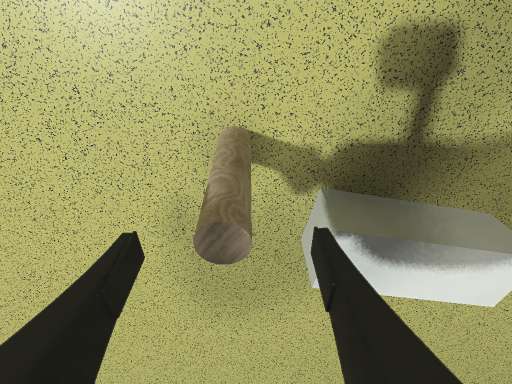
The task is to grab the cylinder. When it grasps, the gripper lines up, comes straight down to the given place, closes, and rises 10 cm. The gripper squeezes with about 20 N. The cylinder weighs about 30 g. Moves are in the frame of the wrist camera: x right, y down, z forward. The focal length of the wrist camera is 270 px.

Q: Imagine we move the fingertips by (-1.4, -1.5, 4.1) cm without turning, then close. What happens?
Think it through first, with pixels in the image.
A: Open fingertips: (147, 199) and (268, 196)
Their height above the table: 7.5 cm
Way in: clear.
The fingers overlap it by 3.4 cm from their tips.
Width at the pads: 2.6 cm
Once gripped, the pads press on it head-on.
Weight: about 30 g
Center of mass: (230, 177), 0.0 cm horizontally from the middle of where it's gripped
The pads can hold that.
Answer: It's held firmly, and lifts cleanly.

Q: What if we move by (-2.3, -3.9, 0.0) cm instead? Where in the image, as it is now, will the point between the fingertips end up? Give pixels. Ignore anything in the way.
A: (164, 135)

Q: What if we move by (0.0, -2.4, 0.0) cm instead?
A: (226, 176)

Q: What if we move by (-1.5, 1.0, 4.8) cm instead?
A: (209, 243)

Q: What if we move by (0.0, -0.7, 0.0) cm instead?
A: (226, 223)
